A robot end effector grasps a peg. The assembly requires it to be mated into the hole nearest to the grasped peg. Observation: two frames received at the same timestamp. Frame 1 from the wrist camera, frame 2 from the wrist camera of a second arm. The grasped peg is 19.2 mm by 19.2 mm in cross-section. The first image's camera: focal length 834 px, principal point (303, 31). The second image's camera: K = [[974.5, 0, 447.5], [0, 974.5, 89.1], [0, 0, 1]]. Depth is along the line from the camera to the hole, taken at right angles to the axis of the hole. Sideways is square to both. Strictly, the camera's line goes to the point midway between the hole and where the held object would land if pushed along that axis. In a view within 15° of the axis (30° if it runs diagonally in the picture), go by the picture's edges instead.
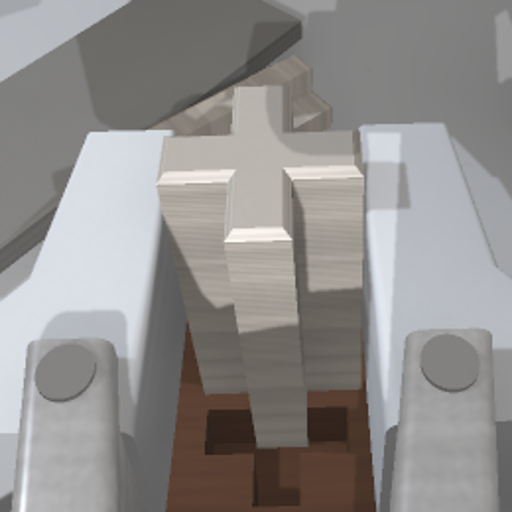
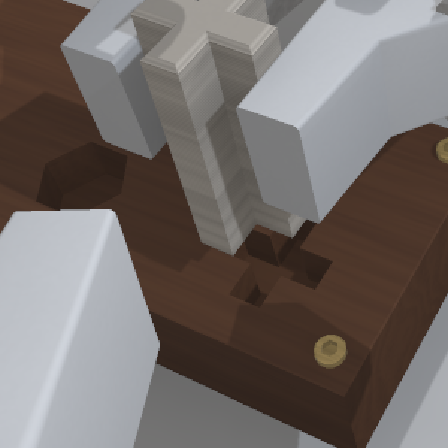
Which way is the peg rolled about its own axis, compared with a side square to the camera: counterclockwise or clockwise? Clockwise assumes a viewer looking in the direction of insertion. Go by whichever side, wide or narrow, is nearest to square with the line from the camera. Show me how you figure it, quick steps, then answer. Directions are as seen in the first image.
Across its bottom, its midline runs from (213, 374) to (352, 369)
Square to the camera, that would run from (213, 381) to (352, 363)
So it's rolled about 6° clockwise
So: clockwise
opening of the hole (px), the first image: (277, 430)
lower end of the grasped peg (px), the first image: (283, 372)
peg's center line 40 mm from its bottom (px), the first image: (261, 162)
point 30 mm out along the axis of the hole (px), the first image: (266, 304)
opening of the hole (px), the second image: (275, 255)
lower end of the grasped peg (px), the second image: (252, 207)
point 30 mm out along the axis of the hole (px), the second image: (242, 144)
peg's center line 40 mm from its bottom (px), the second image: (204, 25)
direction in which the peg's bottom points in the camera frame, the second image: [0.01, 0.69, 0.72]
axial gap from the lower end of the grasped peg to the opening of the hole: 14.1 mm
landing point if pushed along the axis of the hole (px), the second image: (267, 255)
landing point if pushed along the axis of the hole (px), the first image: (286, 426)
